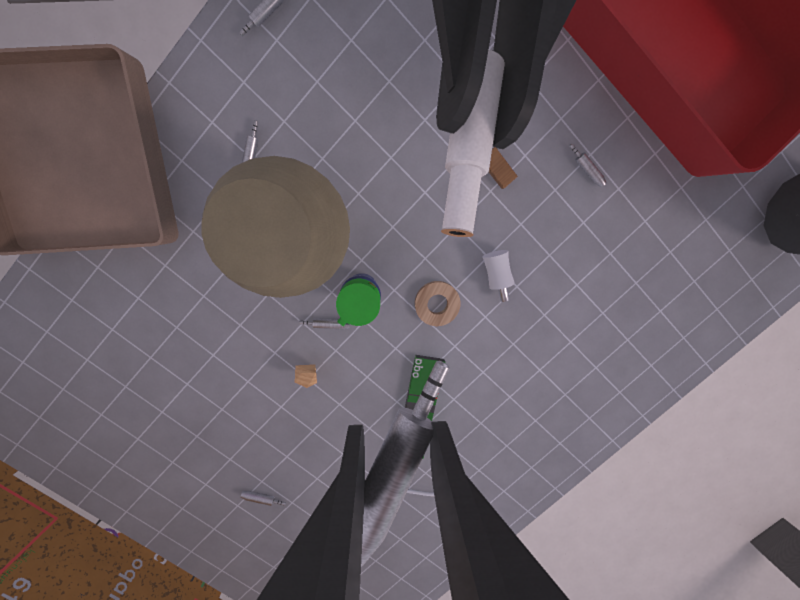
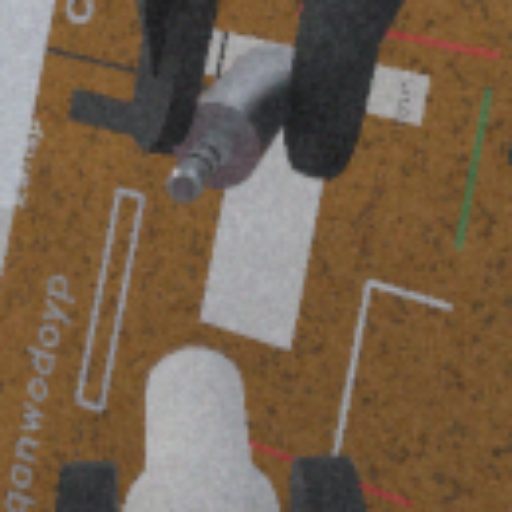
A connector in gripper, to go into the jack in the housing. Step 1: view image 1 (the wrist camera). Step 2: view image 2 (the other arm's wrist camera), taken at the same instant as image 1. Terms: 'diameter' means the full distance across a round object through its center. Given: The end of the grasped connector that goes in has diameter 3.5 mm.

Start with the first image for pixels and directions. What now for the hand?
Swing the connector's rear end 17 degrees right, pivoting on its leading end. Move the connector 1 mm left and 3 mm away from the camera. Then slide it straight in.
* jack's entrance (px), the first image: [457, 233]
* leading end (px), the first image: [443, 363]
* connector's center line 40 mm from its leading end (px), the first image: [369, 520]
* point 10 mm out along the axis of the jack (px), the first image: [450, 274]
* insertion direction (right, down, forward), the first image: [0.15, -0.99, 0.02]
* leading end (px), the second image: [183, 187]
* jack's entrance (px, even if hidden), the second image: [194, 388]
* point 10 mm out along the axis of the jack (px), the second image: [191, 322]
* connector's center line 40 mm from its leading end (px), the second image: [264, 85]
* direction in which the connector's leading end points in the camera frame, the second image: [-0.24, 0.16, -0.96]
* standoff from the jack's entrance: 31 mm
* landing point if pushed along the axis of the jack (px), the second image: [191, 354]
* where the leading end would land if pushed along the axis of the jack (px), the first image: [463, 231]
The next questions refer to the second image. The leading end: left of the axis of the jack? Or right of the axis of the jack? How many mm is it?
0 mm
